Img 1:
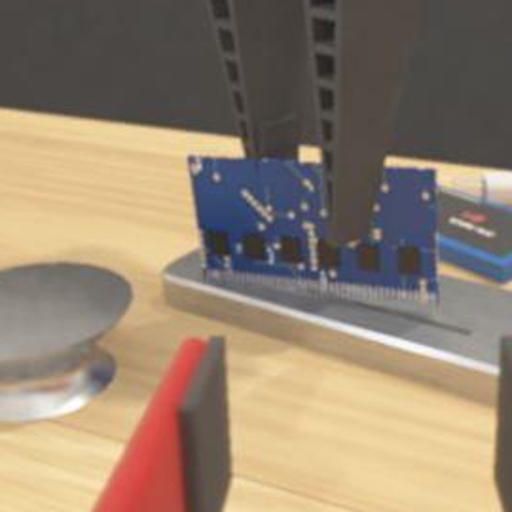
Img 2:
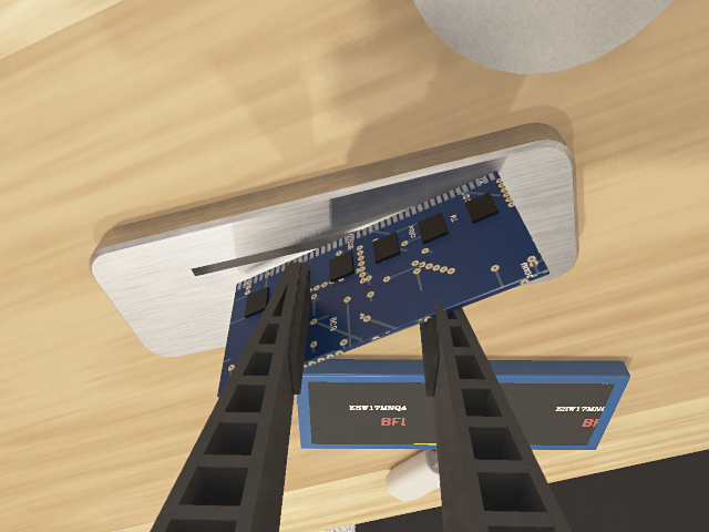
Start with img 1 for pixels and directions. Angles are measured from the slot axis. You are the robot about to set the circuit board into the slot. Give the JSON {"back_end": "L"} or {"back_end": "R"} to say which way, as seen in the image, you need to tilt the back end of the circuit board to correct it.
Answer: {"back_end": "R"}
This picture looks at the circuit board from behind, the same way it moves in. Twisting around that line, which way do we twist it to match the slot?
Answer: Clockwise.
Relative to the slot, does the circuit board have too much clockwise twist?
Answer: No.
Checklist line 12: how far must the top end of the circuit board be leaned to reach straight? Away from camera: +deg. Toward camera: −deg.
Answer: -1.7°
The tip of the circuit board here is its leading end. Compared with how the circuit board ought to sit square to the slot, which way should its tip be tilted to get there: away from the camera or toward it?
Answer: Away from the camera
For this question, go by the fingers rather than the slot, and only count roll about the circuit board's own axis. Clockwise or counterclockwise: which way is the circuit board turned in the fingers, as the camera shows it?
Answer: counterclockwise
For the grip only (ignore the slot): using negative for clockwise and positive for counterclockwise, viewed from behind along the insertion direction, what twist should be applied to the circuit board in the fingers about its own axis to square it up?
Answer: -26.0°
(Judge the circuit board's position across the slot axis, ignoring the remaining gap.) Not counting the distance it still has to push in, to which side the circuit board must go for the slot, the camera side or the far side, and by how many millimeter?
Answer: To the camera side, 4.9 mm.
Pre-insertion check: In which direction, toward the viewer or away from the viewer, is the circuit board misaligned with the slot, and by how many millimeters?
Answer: Away from the viewer, 4.9 mm
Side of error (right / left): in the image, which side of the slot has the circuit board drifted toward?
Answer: Left
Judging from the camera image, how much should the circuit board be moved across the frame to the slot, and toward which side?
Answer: 12.0 mm toward the right
